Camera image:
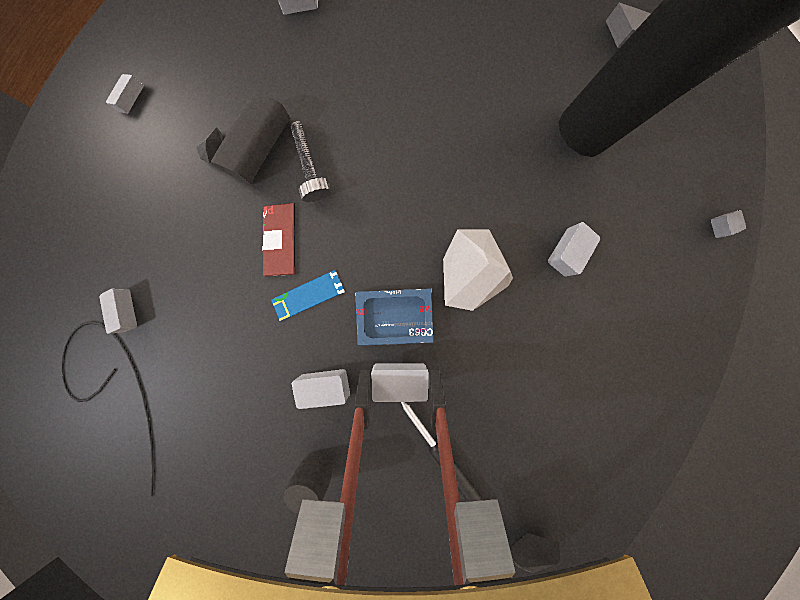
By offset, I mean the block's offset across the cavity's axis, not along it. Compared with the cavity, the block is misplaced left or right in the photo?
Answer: Right

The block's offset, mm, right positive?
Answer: 3.0 mm

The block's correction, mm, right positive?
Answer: -3.0 mm

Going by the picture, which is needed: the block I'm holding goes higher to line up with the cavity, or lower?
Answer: higher

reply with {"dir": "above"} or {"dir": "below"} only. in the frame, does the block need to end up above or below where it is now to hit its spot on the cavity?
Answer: {"dir": "above"}

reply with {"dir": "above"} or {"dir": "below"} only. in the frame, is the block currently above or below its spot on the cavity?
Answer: {"dir": "below"}

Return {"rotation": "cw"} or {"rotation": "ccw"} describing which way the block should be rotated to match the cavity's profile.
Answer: {"rotation": "ccw"}

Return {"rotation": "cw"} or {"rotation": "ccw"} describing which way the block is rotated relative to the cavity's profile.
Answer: {"rotation": "cw"}

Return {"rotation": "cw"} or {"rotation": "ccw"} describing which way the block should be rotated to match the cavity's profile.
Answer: {"rotation": "ccw"}
